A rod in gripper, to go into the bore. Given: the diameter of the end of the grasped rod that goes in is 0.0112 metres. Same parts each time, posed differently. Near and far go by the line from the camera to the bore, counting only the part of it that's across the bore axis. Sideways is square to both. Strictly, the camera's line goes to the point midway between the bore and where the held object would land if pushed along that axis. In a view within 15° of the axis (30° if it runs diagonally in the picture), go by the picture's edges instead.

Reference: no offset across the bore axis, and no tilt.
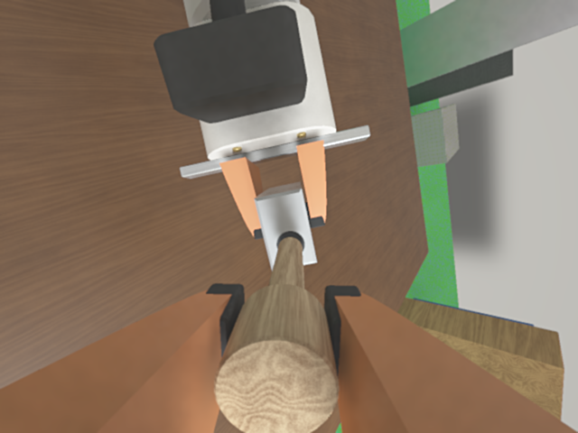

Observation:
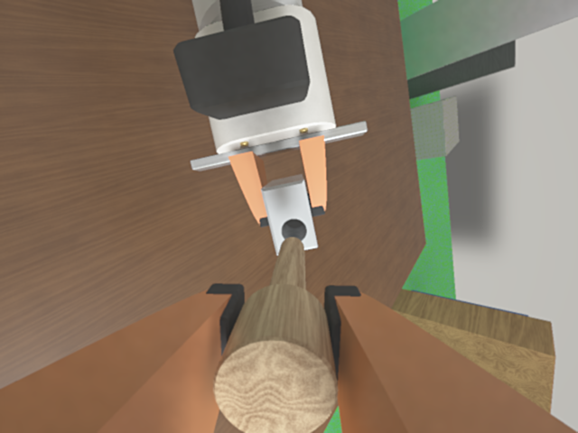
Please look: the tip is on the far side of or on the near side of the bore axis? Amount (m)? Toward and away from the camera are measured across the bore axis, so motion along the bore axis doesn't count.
Far side, 0.0029 m
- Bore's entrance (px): (294, 231)
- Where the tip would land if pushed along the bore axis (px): (293, 236)
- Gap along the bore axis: 0.0188 m

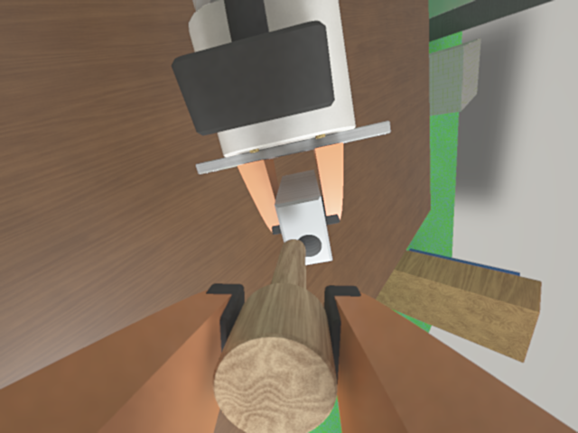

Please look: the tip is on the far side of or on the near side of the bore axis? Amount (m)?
Near side, 0.0055 m
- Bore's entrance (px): (308, 246)
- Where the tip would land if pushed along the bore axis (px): (294, 236)
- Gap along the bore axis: 0.0131 m

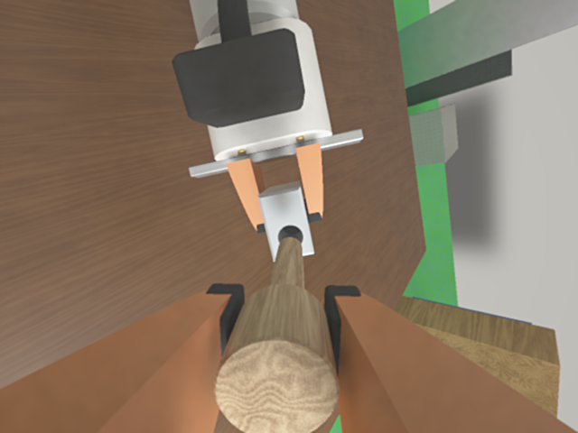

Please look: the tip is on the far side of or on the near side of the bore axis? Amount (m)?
Near side, 0.0002 m
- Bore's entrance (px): (290, 237)
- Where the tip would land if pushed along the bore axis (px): (291, 237)
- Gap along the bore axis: 0.0186 m

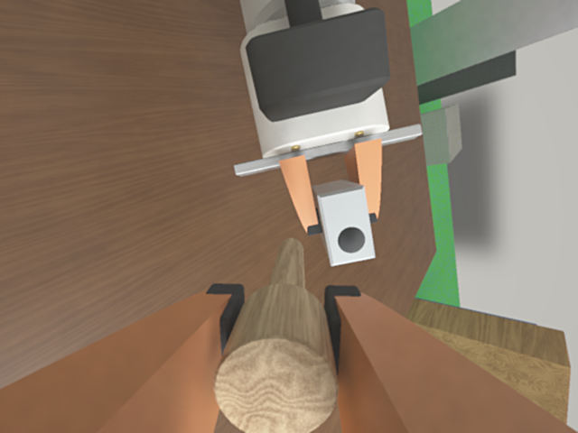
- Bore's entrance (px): (351, 240)
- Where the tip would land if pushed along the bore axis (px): (291, 243)
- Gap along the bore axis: 0.0097 m

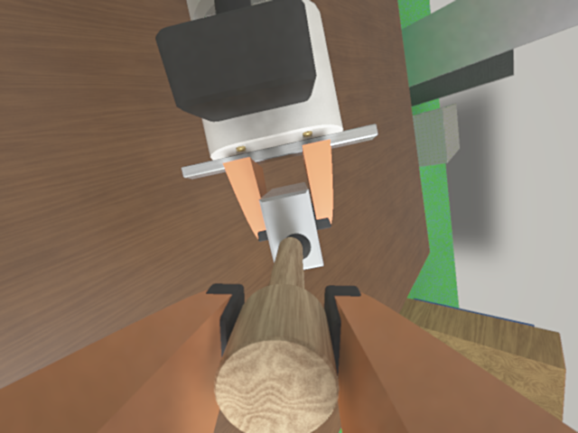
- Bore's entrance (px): (296, 247)
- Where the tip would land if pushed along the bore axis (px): (290, 247)
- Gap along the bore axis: 0.0023 m

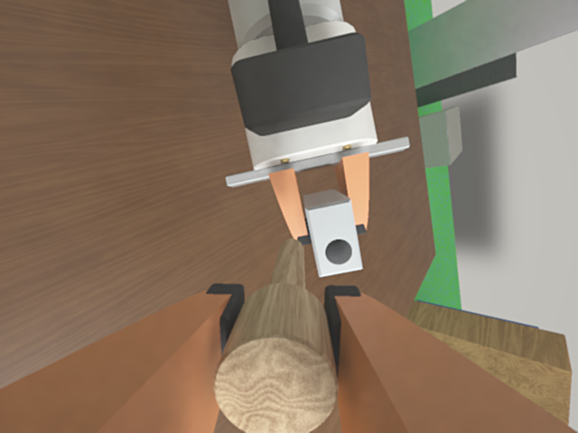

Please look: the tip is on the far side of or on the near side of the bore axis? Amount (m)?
Near side, 0.0096 m
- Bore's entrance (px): (338, 252)
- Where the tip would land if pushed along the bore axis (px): (292, 243)
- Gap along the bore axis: 0.0107 m

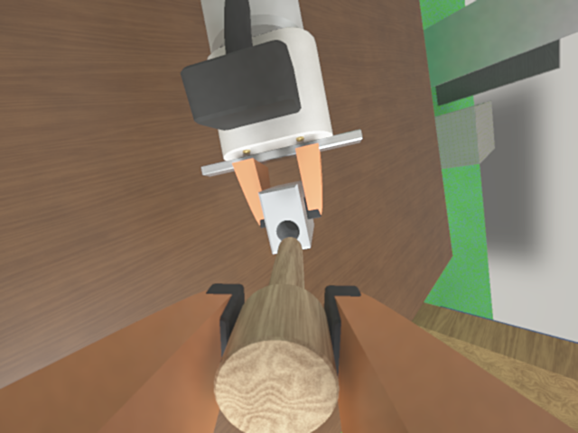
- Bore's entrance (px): (287, 231)
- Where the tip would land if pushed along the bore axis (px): (296, 233)
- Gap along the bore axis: 0.0271 m
